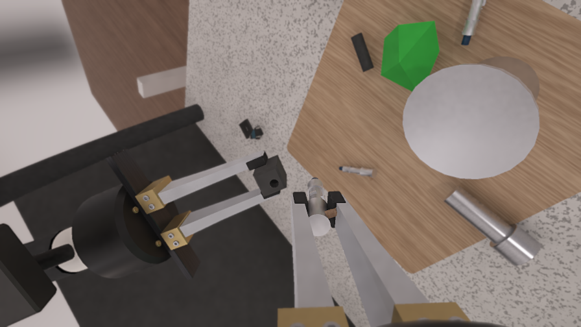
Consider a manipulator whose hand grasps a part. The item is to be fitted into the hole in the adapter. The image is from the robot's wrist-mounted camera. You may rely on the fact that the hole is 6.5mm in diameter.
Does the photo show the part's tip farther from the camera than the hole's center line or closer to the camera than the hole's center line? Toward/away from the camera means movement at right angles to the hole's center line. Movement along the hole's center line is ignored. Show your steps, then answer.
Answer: Tip at (314, 181), hole at (274, 183)
Gap along the axis ≈ 3.5 mm
Pushed straight in, it lands at (314, 179)
Its miss has a component of 1.8 px closer to the camera
Scale that way ≈ 1.27 px/mm
Offset = 1.8 / 1.27 = 1.4 mm
Answer: closer

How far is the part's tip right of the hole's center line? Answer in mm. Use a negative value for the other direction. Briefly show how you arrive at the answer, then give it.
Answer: Tip at (314, 181), hole at (274, 183)
Gap along the axis ≈ 3.5 mm
Pushed straight in, it lands at (314, 179)
Its miss has a component of 40.4 px right
Scale that way ≈ 1.37 px/mm
Offset = 40.4 / 1.37 = 29.5 mm
Answer: 29.5

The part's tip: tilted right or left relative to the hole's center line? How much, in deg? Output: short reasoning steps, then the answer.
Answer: Tip at (314, 181)
50 mm back along its center line: (317, 217)
If it were straight, that would be at (323, 216)
The difference has a component of 6.5 px left
At about 1.84 px/mm, that's 6.5 / 1.84 = 3.5 mm
Its rear end leans asin(3.5 / 50) = 4° that way, so its tip points right
Answer: right, 4°

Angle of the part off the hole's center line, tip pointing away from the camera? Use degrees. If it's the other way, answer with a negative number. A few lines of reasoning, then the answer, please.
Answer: If it were straight, the part would be seen about 23° from end-on
It's seen about 23° from end-on
Its rear end leans 23 - 23 = 0°
Answer: 0

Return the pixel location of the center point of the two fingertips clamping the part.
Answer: (316, 203)

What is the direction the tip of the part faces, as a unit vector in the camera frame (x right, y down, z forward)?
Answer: [0.06, -0.33, 0.94]

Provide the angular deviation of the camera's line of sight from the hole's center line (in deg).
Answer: 23°

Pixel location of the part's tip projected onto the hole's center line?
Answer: (274, 185)
